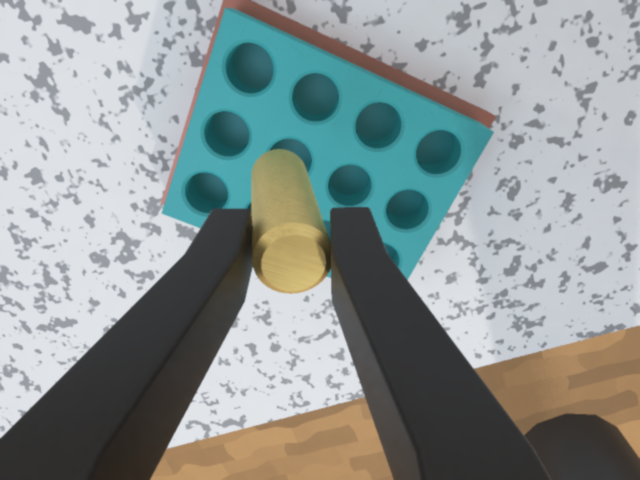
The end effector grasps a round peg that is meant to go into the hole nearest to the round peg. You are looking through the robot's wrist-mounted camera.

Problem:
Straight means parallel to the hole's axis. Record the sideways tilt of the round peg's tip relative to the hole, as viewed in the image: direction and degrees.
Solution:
Left, 8°
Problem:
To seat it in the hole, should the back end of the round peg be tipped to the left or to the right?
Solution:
left
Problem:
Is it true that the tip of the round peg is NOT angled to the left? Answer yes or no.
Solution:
no
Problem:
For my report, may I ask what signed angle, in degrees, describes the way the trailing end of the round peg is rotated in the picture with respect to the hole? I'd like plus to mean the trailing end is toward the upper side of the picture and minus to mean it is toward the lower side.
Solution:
-2°
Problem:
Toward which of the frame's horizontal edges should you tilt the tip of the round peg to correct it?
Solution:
Toward the bottom edge
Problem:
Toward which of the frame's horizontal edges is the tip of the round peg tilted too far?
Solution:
Toward the top edge
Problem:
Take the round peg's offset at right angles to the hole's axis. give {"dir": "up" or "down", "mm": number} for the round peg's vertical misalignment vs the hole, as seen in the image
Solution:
{"dir": "up", "mm": 9.4}
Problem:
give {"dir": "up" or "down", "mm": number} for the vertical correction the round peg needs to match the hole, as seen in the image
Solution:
{"dir": "down", "mm": 9.4}
